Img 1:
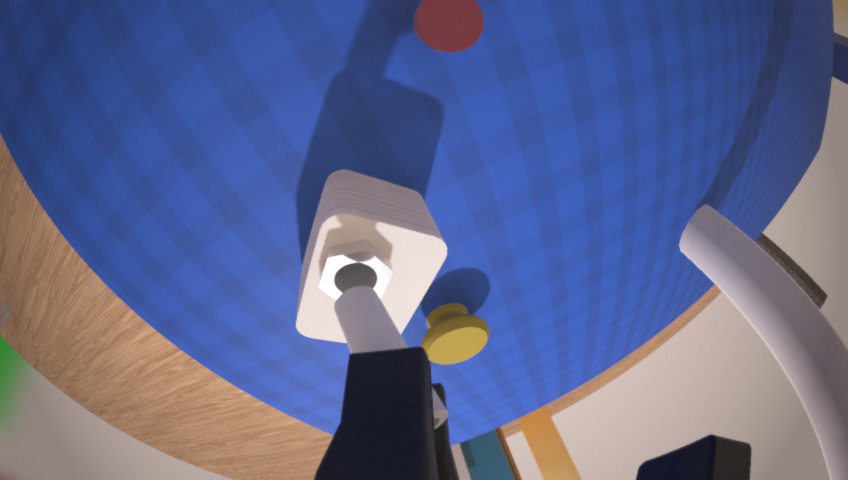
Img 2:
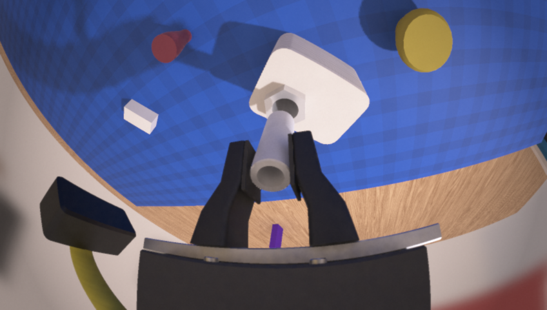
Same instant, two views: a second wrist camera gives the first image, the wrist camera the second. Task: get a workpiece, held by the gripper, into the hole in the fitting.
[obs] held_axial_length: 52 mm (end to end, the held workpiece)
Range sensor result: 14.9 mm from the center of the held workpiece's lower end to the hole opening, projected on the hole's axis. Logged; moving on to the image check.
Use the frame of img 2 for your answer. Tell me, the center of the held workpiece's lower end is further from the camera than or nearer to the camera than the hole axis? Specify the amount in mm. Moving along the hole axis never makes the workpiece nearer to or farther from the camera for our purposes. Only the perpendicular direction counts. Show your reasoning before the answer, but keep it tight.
Img 2: tip at (280, 123), hole at (285, 109)
Img 1: tip at (356, 303), hole at (355, 280)
Let g be the gap along the axis, d the offset away from img 2's camera, and s the offset to the right in img 2
s ≈ -1.5 mm
In img 2 it looks 9.0 mm out along the axis: 0.57 g + 0.82 d + 0.01 s = 9.0
In img 1 it looks -0.5 mm across the axis (right is positive): -1.0 d - 0.03 s = -0.5
Solving: g = 15.0 mm, d = 0.5 mm
=> 0.5 mm further

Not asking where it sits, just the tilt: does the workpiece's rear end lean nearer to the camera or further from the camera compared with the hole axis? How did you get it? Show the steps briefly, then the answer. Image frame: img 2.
If it were straight, the workpiece would be seen about 39° from end-on
It's seen about 25° from end-on
Its rear end leans 39 - 25 = 14° nearer to the camera, so its tip points further from the camera
=> nearer
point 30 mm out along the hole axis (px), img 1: (361, 338)
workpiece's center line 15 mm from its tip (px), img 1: (370, 333)
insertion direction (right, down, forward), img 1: [-0.23, -0.56, 0.80]
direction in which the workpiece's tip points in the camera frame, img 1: [-0.46, -0.53, 0.71]
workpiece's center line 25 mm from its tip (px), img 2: (276, 143)
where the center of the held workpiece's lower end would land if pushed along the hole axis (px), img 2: (282, 110)
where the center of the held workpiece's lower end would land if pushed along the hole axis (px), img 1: (354, 277)
